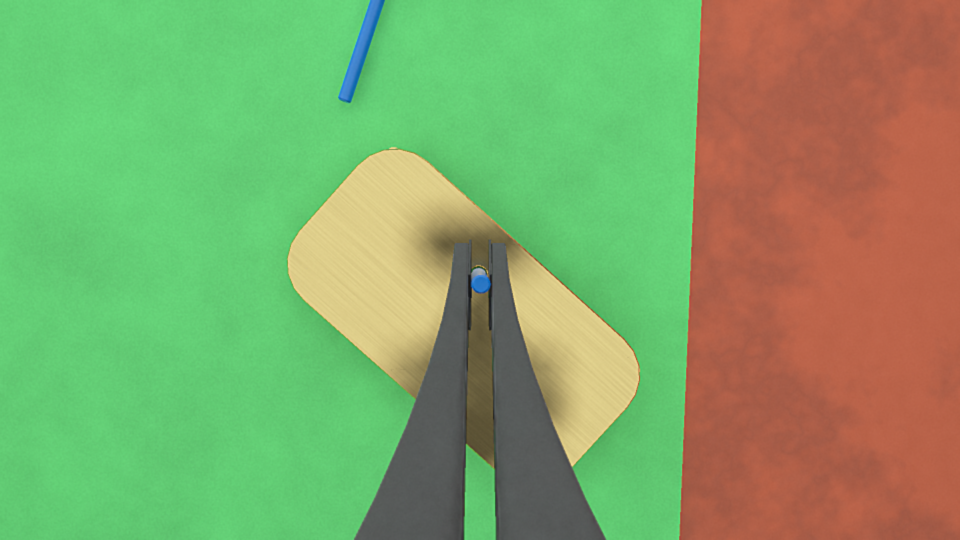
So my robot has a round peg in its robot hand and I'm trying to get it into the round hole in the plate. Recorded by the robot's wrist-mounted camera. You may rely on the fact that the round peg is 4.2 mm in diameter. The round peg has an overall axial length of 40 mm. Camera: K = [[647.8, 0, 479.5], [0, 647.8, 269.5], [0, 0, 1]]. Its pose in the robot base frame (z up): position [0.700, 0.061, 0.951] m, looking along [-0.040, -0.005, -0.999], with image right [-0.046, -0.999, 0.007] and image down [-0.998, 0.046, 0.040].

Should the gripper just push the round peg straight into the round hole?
Yes. It's lined up and straight, so guide it straight in.
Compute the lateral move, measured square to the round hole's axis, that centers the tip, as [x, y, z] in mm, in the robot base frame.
[-0.4, 0.0, 0.0]
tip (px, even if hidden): (478,275)
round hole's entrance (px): (478,275)
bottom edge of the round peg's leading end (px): (478,281)
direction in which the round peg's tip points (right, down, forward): [-0.01, -0.04, 1.00]
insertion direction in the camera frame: [-0.01, -0.04, 1.00]
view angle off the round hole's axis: 3°
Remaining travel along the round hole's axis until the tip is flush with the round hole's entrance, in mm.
Hard to tell from nearly end-on: probably 1 to 21 mm. A side view would help.
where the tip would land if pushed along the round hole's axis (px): (478,273)
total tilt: 0°
